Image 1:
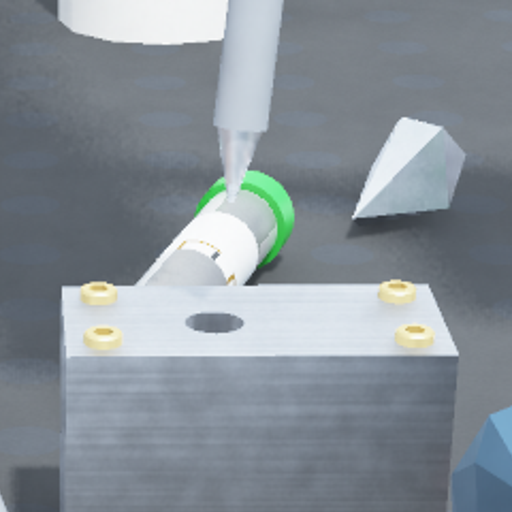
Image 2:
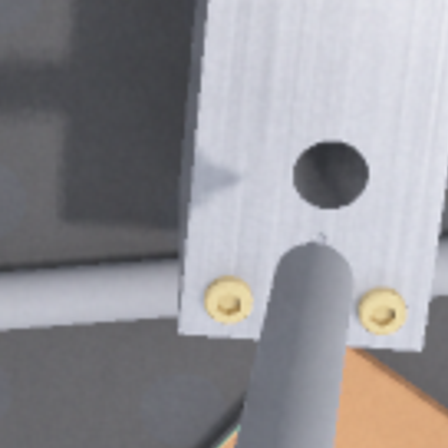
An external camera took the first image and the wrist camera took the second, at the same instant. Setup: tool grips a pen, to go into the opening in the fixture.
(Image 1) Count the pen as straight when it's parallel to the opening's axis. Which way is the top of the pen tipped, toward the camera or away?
away
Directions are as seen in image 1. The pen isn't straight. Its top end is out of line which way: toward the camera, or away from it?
away
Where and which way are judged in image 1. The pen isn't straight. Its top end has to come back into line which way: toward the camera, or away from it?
toward
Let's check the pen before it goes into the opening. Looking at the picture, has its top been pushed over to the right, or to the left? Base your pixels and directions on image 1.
Right
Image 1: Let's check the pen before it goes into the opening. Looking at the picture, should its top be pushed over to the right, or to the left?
Left
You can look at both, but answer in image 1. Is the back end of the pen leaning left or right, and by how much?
Right, 5°
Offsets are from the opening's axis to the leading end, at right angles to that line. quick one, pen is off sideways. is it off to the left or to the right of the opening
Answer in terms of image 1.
to the right
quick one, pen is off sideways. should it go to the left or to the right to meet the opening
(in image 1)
to the left
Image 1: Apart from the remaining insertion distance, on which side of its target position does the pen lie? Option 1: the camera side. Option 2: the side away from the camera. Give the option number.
2
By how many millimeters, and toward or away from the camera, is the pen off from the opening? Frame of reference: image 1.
2.8 mm away from the camera.
